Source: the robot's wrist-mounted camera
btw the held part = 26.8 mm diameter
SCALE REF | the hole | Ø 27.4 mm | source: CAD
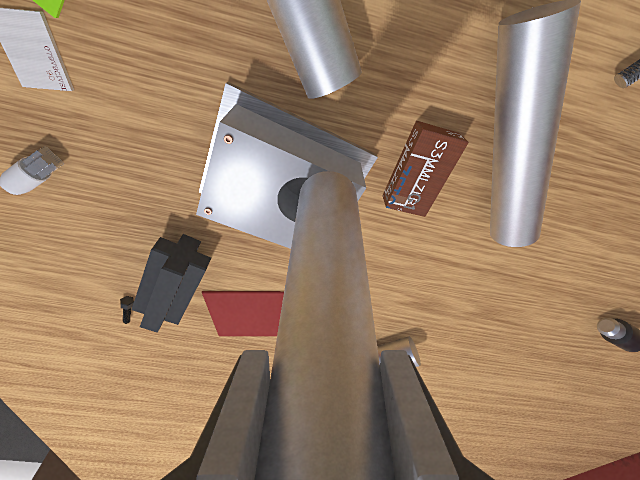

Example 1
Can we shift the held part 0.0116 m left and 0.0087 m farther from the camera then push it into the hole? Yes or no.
Yes. It's already straight, so go ahead.

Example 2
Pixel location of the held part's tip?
(328, 197)

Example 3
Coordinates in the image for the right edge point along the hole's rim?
(330, 203)

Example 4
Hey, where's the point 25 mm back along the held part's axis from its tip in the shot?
(327, 229)

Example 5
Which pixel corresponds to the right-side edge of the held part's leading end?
(356, 199)

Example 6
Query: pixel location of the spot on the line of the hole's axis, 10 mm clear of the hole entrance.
(302, 212)

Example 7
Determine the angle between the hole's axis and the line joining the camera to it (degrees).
31

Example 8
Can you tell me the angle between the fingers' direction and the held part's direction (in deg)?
21

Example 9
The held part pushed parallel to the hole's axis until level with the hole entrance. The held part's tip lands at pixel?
(327, 187)
